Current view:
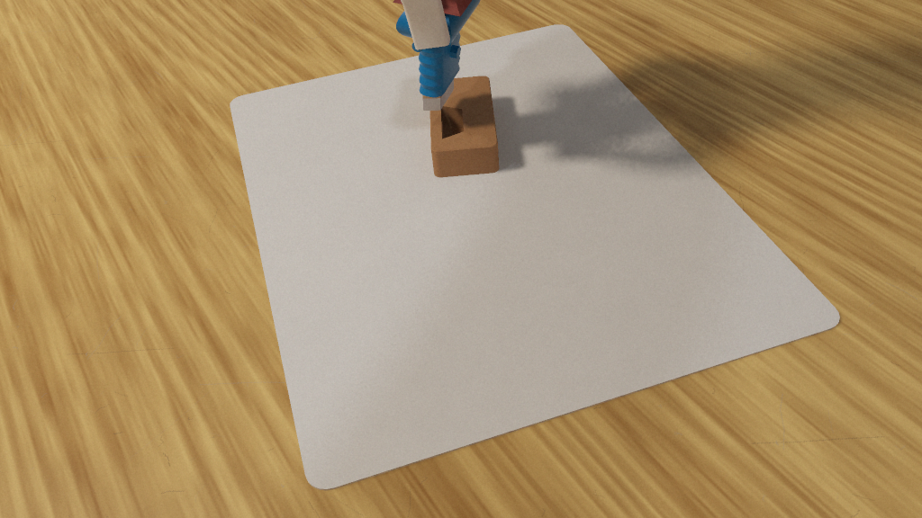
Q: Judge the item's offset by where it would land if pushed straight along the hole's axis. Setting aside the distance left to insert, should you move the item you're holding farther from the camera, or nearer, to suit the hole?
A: Nearer
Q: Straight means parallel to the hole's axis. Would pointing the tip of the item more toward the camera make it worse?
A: No
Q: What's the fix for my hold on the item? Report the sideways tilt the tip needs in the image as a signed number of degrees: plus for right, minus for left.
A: 5°
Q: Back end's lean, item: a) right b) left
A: a
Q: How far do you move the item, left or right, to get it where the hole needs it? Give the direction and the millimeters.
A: 6.0 mm right
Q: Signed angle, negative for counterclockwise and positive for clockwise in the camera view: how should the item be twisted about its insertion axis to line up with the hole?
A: -23°
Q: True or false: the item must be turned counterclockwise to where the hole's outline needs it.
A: True
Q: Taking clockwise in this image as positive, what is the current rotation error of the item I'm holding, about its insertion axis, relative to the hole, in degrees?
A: +23°
